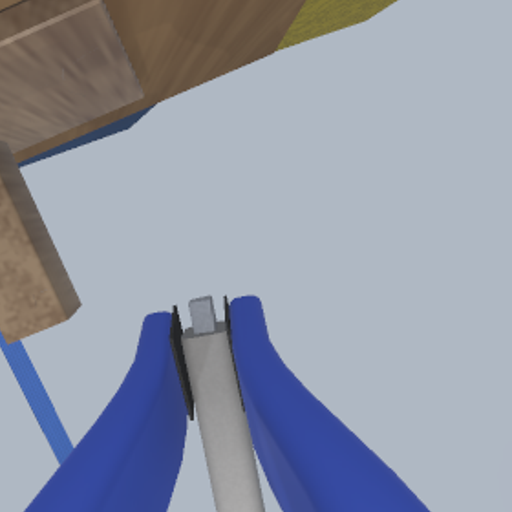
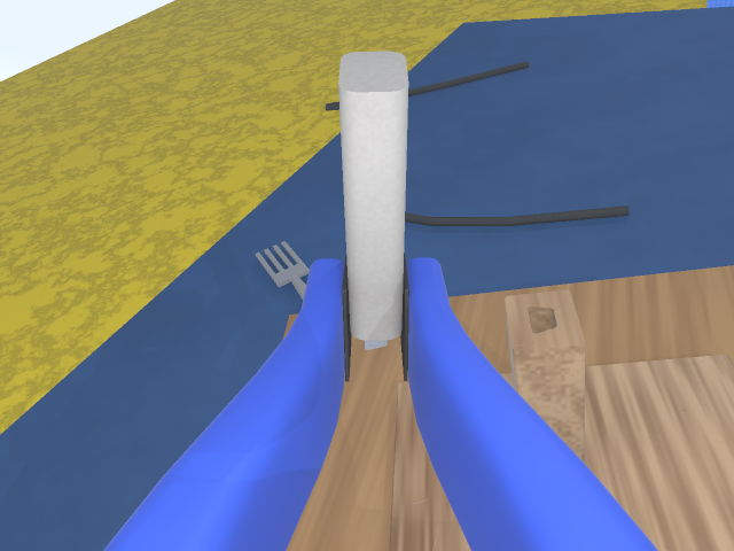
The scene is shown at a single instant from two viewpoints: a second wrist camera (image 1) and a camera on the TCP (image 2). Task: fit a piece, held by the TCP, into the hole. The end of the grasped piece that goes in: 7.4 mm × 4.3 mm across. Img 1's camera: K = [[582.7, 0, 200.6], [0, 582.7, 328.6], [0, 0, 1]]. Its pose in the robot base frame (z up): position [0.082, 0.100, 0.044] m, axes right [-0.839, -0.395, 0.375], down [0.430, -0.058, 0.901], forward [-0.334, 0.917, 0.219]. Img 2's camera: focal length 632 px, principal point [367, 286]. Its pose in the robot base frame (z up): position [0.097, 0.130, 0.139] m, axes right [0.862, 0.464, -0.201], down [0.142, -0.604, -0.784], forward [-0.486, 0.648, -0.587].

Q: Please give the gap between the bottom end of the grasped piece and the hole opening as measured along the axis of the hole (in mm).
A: 5.9 mm

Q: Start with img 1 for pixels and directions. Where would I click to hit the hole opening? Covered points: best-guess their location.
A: [46, 323]

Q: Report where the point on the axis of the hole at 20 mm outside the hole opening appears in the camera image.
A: [88, 410]

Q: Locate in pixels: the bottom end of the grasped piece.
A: [199, 299]

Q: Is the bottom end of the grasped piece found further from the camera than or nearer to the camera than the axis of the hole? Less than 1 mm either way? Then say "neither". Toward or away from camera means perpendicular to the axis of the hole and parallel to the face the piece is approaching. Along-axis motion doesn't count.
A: Nearer

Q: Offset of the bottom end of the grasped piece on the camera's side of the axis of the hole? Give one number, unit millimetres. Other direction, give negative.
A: 12.3

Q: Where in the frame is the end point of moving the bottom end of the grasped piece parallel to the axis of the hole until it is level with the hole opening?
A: [188, 270]

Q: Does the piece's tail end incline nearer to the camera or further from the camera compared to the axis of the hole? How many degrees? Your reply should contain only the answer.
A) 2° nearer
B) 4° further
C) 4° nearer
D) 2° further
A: A

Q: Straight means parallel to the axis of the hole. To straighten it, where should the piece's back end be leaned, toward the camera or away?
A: It should be leaned away from the camera.

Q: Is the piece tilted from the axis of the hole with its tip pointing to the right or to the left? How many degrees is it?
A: Right, 11°

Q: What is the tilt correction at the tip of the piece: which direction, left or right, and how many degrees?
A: Left, 11°

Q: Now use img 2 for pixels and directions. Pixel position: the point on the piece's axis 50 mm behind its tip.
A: [373, 73]

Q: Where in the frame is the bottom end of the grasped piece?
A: [376, 336]

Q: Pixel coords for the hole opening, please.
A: [542, 318]

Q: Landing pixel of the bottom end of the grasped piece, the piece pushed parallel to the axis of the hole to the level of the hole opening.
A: [382, 358]

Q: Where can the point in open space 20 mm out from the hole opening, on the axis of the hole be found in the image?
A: [537, 230]

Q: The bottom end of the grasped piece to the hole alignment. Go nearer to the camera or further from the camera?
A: Further

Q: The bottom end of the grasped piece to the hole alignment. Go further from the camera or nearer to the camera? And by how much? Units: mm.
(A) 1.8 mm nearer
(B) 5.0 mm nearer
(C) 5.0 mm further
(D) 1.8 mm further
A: C
